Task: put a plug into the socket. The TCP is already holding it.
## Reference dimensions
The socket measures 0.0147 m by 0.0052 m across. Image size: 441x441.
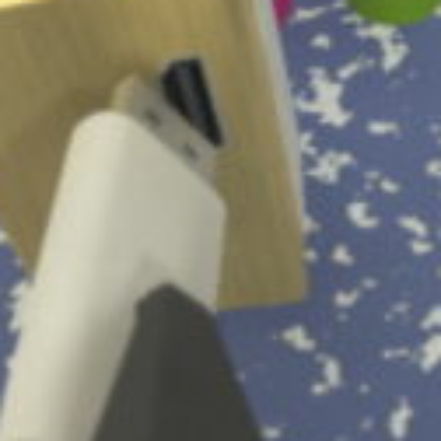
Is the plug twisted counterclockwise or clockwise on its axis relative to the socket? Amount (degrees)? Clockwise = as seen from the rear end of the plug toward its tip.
counterclockwise, 30°
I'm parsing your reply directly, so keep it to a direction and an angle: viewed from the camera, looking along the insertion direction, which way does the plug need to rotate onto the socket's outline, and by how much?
clockwise 30°
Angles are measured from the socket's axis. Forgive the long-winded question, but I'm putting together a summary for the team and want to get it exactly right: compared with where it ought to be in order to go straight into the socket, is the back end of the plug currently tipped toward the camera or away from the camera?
Toward
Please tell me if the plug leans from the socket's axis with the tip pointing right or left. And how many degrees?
right, 5°
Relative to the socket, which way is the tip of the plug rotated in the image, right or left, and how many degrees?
Right, 5 degrees
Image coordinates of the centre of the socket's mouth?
(191, 105)
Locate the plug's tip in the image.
(161, 120)
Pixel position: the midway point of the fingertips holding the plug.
(119, 325)
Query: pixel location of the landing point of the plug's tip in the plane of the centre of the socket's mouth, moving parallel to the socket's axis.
(162, 104)
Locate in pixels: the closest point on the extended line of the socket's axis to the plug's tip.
(190, 121)
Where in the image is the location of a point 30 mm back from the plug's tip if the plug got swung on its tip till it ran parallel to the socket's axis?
(152, 339)
